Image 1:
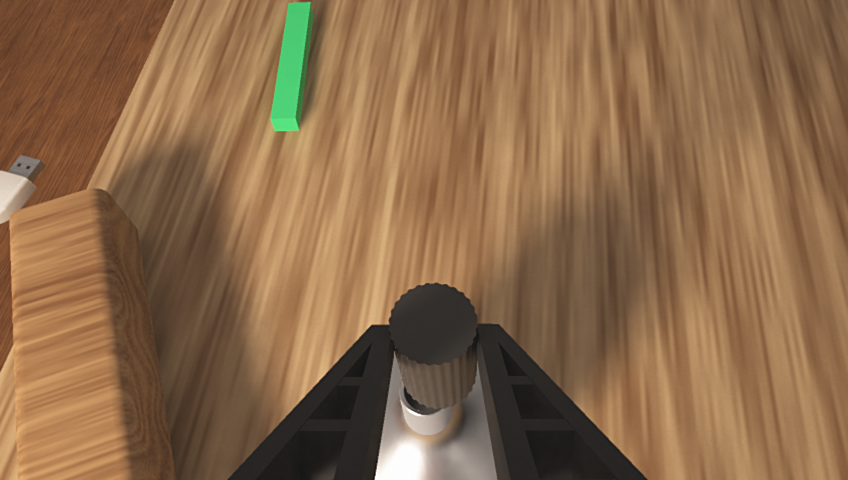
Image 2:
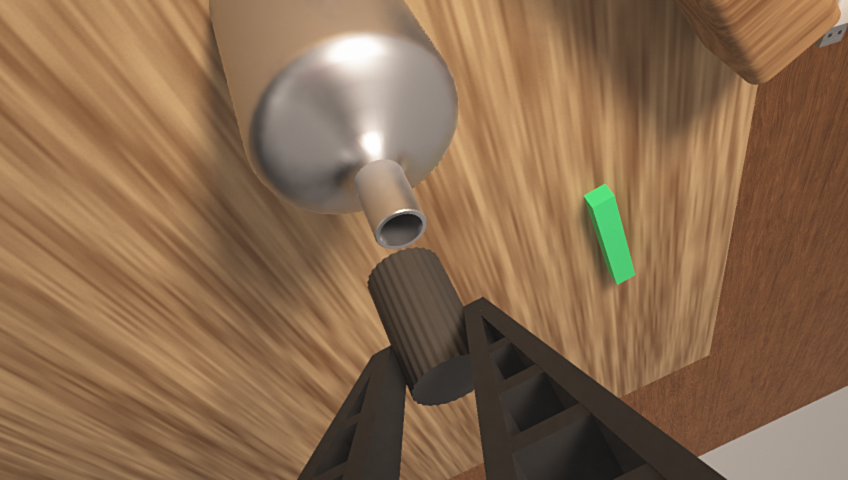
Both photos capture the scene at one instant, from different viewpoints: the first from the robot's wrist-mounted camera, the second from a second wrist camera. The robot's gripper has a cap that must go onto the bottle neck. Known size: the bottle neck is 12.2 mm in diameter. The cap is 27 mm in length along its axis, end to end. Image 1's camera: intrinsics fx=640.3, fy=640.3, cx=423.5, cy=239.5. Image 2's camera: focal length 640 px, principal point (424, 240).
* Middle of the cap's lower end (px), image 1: (439, 371)
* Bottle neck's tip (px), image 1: (425, 389)
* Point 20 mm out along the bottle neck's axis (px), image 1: (421, 359)
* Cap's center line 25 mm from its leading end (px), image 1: (433, 326)
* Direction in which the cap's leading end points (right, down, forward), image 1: [0.06, 0.51, 0.86]
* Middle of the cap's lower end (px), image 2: (404, 274)
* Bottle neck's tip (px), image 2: (401, 230)
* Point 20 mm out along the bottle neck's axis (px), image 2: (432, 299)
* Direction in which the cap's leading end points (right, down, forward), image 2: [-0.35, -0.69, 0.63]
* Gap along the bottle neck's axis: 10.6 mm
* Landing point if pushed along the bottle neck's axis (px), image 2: (389, 239)
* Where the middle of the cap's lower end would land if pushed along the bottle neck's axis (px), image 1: (440, 387)
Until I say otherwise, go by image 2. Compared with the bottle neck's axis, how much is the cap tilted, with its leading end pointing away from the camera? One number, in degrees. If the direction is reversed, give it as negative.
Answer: 0
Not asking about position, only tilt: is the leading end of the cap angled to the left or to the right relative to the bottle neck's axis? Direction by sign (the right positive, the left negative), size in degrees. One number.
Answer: -1
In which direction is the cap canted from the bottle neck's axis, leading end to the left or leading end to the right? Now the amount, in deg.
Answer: Left, 1°
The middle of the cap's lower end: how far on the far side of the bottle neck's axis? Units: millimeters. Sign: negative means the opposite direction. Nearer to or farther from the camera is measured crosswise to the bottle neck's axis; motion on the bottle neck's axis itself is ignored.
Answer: 1.2
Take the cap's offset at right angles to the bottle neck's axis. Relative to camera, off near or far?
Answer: Far
